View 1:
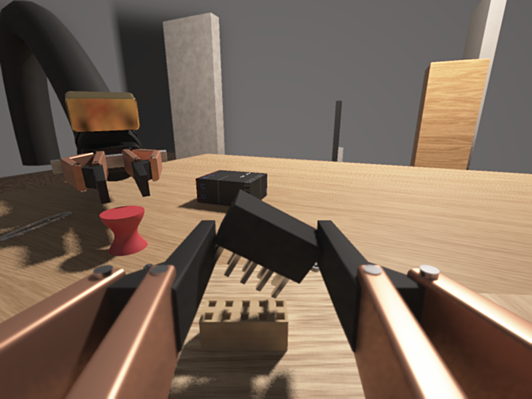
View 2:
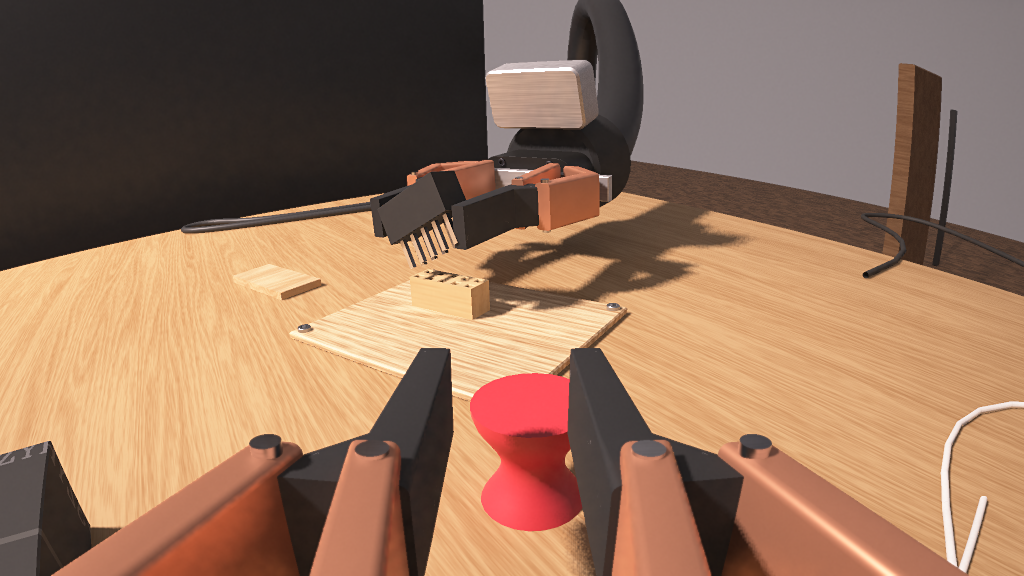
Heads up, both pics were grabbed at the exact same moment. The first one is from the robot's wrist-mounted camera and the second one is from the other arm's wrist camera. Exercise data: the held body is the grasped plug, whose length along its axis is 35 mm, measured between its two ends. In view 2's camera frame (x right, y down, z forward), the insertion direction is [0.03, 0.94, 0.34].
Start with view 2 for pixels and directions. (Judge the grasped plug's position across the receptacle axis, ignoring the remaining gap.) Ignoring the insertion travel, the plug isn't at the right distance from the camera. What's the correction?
Move it farther from the camera.

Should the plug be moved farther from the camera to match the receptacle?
Yes

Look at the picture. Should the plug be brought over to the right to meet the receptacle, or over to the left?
right

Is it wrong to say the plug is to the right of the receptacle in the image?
Yes

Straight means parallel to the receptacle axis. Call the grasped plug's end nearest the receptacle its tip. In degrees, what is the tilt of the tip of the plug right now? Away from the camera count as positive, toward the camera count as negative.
-24.0°

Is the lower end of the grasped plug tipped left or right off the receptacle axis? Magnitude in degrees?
Right, 17.9 deg

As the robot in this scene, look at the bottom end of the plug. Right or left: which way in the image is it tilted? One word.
right

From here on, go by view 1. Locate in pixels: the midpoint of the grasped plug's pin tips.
[243, 275]

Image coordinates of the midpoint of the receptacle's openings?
[244, 309]

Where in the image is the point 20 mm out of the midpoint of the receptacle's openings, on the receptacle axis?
[243, 271]

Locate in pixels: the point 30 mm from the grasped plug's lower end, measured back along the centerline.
[275, 226]

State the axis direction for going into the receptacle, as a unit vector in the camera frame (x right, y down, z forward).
[0.00, 0.96, 0.28]

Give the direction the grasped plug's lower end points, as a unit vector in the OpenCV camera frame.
[-0.49, 0.81, 0.34]

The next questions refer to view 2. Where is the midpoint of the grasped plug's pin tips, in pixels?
[440, 254]

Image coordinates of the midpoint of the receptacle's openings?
[448, 278]

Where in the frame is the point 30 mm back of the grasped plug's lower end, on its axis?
[417, 198]

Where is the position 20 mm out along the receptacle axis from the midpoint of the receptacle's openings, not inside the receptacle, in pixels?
[445, 239]

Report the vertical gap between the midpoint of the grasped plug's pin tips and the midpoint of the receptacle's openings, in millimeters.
13.8 mm

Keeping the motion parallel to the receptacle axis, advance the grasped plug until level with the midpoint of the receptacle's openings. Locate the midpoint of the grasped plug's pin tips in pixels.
[442, 282]

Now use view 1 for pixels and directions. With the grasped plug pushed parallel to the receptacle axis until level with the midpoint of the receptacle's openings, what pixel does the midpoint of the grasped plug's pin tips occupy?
[244, 300]

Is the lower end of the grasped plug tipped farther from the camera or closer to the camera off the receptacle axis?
Farther

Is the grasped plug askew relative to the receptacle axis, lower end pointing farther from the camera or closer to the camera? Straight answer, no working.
Farther
